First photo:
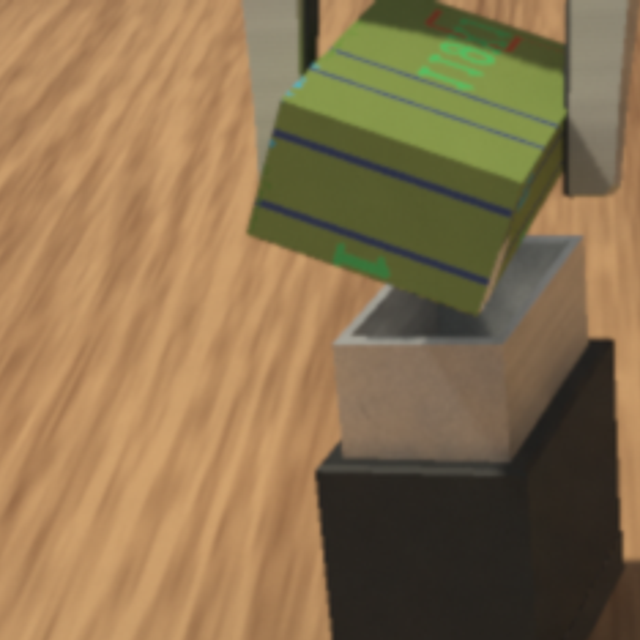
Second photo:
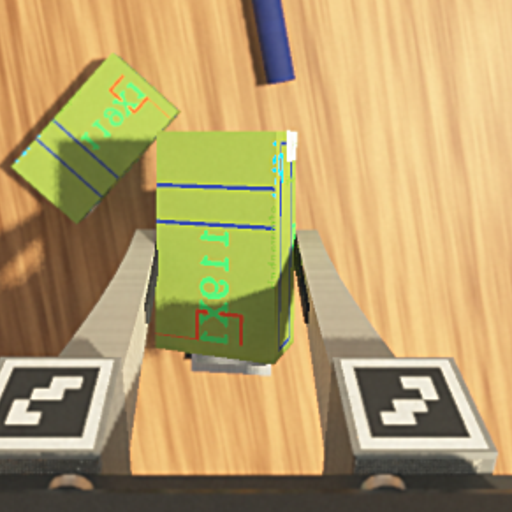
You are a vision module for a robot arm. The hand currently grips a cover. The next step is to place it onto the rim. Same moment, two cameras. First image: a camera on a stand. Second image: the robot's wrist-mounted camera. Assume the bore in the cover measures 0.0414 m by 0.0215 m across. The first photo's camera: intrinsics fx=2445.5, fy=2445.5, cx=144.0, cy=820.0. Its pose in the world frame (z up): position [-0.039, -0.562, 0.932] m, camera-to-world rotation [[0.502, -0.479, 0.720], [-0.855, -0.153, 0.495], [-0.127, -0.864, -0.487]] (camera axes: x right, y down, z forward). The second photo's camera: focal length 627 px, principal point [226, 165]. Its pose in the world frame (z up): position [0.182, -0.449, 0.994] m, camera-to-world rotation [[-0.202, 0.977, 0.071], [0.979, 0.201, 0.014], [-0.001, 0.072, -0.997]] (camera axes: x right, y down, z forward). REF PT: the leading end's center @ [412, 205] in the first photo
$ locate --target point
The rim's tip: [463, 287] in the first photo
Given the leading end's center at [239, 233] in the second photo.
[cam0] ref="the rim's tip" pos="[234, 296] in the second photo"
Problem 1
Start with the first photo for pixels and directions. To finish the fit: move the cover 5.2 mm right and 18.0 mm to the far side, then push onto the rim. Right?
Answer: No. Swing the cover's rear end 20° left and 7° to the far side, pivoting on its leading end. Turn it 3° clockwise, as seen from its rear end. Then make that move, and guide it straight on.
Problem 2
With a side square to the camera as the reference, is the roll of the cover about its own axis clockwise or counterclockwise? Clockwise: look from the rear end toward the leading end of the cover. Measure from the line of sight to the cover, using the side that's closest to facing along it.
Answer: Clockwise
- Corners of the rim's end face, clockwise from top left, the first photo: [428, 237], [584, 235], [502, 345], [332, 344]
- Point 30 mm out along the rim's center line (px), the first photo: [446, 34]
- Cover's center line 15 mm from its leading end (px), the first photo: [450, 77]
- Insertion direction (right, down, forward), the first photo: [0.13, 0.86, 0.49]
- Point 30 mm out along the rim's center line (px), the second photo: [236, 337]
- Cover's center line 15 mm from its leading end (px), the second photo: [213, 244]
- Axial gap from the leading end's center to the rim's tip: 15.8 mm
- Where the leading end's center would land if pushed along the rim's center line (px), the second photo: [238, 222]
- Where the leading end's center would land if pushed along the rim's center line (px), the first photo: [422, 340]
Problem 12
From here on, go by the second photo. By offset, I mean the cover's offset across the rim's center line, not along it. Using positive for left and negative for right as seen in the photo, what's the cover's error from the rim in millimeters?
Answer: -0.8 mm
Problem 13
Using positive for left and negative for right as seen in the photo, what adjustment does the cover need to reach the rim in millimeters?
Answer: +0.8 mm
